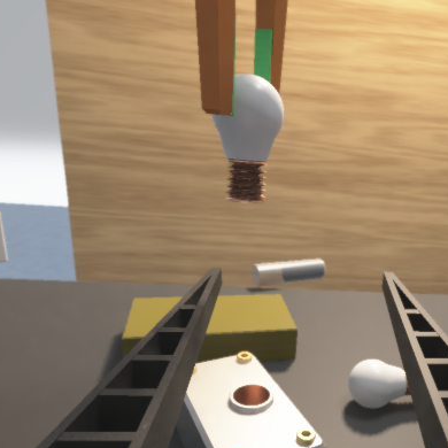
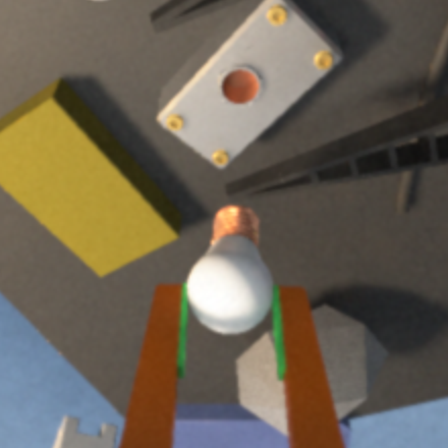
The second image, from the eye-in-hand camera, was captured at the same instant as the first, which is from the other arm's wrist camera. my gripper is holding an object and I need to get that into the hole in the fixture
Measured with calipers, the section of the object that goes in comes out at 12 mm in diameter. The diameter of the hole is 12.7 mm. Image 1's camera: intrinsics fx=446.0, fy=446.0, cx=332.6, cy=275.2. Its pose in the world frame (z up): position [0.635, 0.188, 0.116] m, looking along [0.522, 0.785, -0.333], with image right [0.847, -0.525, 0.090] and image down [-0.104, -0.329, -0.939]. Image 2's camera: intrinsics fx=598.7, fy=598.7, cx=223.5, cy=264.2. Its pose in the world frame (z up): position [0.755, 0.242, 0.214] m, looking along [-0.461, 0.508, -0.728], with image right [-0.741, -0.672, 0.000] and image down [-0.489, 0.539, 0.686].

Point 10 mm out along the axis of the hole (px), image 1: (252, 369)
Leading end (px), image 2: (237, 221)
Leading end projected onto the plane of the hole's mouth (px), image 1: (240, 388)
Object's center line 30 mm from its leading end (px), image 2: (228, 306)
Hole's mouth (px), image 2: (239, 87)
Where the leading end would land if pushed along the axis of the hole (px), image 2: (234, 100)
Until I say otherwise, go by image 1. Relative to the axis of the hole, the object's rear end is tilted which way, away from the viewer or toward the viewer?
Away
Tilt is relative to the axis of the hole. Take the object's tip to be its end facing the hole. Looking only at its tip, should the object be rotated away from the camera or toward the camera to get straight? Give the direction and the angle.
Away from the camera, 5°
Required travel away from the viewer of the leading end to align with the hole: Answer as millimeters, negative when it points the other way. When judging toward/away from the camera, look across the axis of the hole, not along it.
-4
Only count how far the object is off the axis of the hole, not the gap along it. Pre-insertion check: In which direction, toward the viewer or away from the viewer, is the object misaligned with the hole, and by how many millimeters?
Away from the viewer, 4 mm
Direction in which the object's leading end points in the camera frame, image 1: [-0.08, 0.96, 0.25]
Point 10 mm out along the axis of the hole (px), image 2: (240, 101)
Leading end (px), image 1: (245, 200)
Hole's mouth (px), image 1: (251, 394)
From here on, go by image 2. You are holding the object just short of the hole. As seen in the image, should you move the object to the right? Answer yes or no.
Yes
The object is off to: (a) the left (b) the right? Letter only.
a
